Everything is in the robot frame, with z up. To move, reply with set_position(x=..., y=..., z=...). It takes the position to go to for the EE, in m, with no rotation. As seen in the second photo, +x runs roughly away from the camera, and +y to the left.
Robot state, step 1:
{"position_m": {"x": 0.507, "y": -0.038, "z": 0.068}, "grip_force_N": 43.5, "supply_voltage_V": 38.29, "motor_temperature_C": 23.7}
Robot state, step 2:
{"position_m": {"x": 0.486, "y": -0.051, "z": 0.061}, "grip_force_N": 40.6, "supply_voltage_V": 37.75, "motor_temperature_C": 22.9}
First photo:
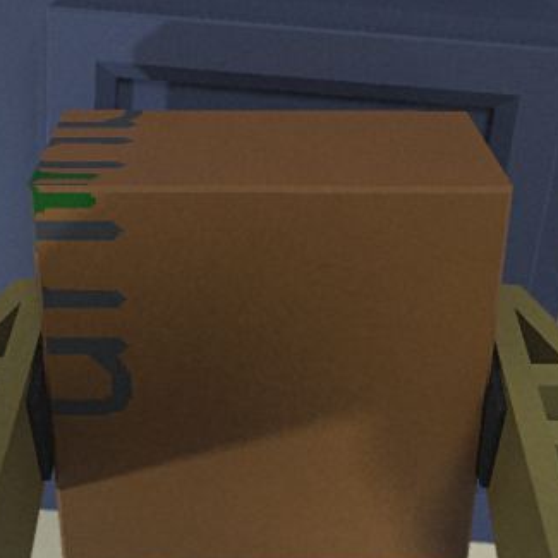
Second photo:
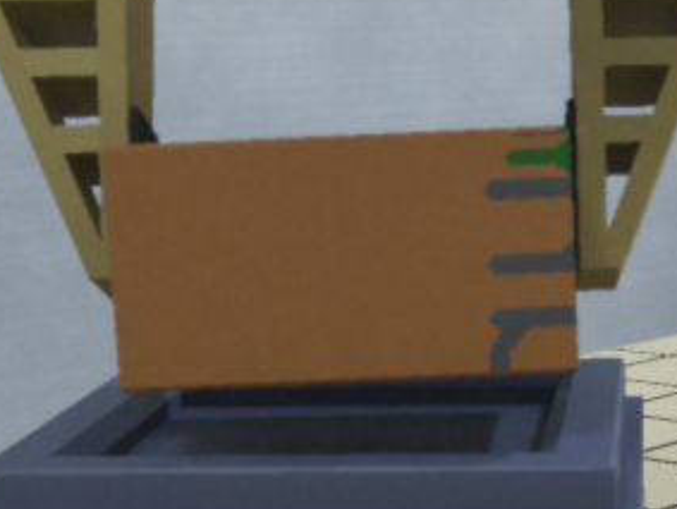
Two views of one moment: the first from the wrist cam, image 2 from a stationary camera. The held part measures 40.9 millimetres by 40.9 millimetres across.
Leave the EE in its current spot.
set_position(x=0.486, y=-0.051, z=0.061)
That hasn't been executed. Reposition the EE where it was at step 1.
set_position(x=0.507, y=-0.038, z=0.068)
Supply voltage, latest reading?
37.75 V
